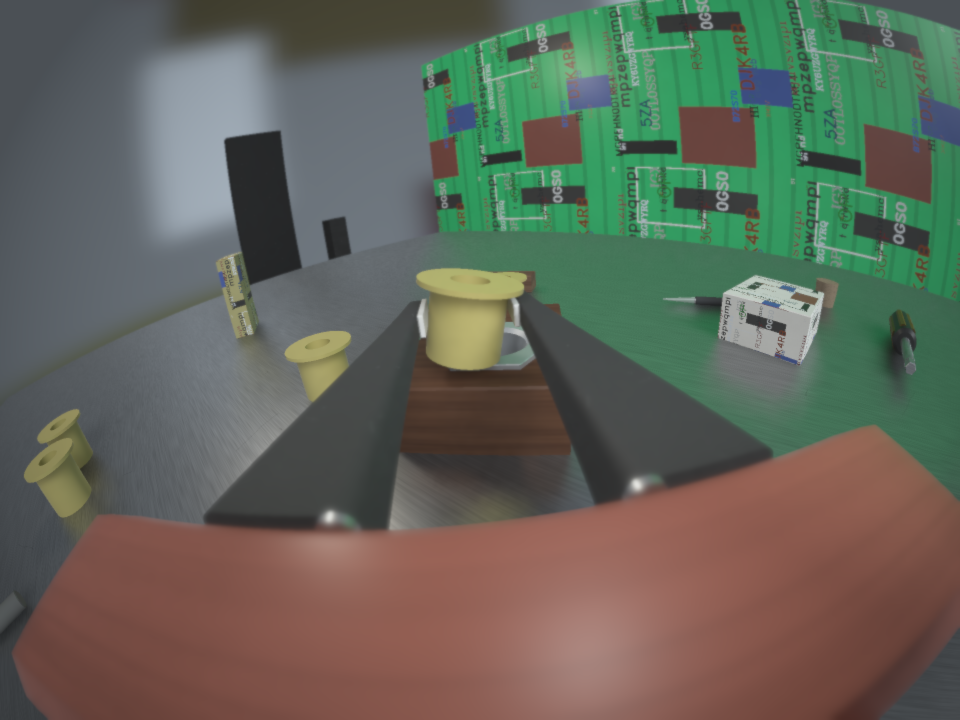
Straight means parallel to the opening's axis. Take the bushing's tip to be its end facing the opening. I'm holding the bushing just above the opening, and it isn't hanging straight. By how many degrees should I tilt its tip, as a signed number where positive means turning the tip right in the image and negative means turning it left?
12°
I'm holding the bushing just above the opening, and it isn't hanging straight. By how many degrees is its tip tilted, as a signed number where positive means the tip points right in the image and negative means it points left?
-12°
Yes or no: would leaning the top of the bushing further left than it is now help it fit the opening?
yes
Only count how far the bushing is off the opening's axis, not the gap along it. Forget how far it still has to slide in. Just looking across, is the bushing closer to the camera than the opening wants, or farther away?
closer
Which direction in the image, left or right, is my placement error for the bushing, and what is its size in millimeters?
Left, 13 mm
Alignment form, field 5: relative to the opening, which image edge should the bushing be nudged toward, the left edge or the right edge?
Right edge
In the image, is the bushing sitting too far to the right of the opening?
No
